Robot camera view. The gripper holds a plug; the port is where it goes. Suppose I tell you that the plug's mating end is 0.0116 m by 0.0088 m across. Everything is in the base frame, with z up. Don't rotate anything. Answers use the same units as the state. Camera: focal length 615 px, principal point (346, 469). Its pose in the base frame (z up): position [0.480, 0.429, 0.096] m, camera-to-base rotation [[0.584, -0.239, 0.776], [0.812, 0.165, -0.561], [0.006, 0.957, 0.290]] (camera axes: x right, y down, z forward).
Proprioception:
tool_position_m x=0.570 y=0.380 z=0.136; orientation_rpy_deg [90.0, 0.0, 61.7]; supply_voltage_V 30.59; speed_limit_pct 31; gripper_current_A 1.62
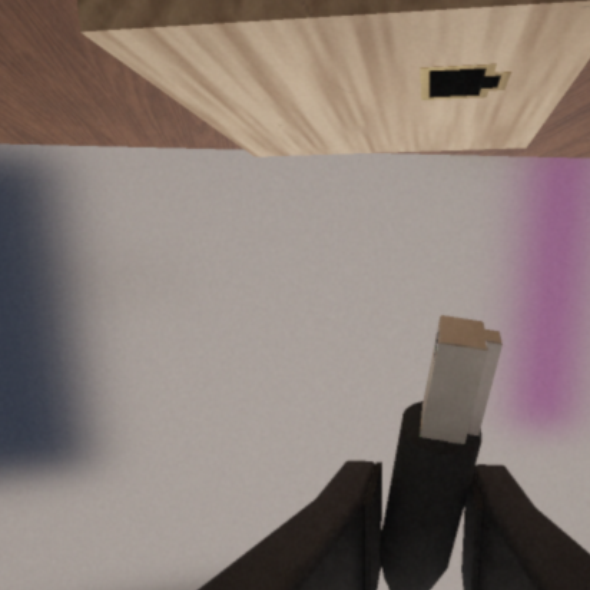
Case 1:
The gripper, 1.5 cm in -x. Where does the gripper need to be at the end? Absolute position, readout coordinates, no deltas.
x=0.555 y=0.380 z=0.136
